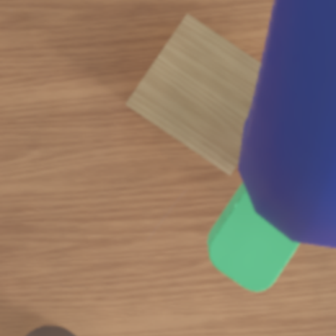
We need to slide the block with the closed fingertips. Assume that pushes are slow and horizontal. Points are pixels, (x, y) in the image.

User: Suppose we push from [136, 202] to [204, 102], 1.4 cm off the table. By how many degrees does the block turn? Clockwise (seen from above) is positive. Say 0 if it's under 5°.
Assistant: 0

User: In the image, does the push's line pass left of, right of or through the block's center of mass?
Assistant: Through it

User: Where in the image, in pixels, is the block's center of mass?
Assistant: [208, 95]

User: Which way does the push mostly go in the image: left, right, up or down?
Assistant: up
